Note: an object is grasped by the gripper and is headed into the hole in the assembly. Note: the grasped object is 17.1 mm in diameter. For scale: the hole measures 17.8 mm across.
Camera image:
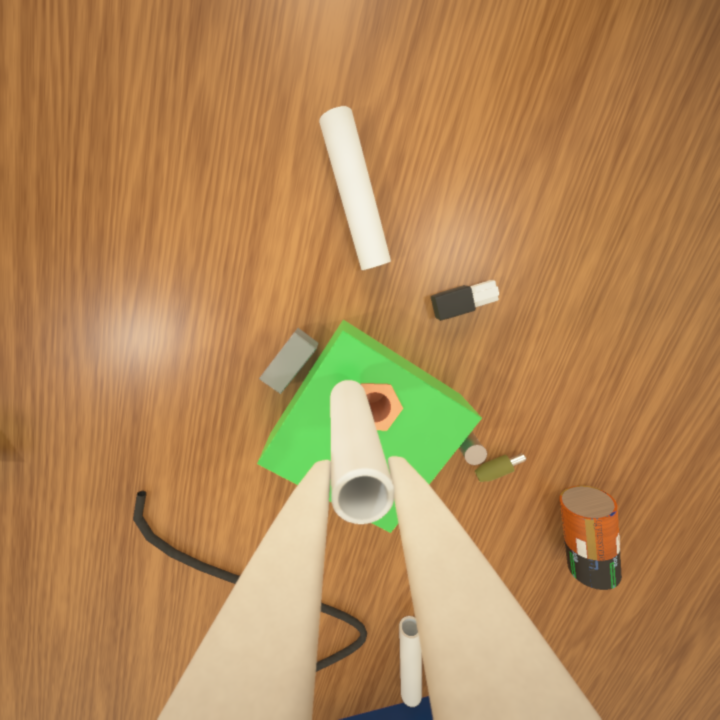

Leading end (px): (348, 397)
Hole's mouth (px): (374, 407)
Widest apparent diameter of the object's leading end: 35 px
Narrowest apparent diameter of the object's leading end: 33 px
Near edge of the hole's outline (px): (372, 392)
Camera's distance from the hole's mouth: 18.4 cm
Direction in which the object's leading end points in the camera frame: [-0.09, -0.25, 0.97]
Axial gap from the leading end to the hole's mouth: 14.6 mm
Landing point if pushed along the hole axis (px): (348, 386)

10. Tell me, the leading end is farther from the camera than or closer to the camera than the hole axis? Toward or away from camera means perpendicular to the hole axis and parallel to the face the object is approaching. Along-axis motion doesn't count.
Closer

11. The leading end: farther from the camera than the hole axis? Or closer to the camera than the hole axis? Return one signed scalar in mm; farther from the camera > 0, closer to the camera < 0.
-13.8

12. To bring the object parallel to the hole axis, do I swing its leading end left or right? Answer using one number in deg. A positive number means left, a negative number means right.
-3

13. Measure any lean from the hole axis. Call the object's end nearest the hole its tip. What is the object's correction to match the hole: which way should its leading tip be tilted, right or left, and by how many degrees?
Right, 3 degrees
